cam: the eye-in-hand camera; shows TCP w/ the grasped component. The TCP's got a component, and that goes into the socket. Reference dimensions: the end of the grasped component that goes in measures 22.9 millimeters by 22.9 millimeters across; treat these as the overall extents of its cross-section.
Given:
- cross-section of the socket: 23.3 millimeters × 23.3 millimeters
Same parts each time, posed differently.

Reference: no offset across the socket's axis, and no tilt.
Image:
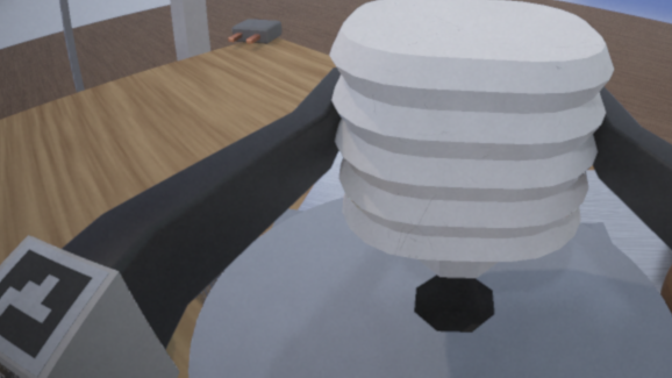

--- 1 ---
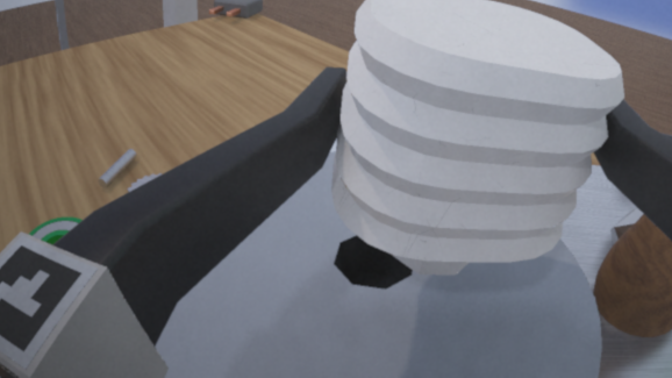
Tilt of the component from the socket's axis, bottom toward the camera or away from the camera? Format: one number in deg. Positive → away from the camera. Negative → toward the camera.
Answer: 1
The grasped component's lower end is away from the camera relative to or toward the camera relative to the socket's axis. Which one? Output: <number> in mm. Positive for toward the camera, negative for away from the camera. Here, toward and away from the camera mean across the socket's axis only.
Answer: 9.0
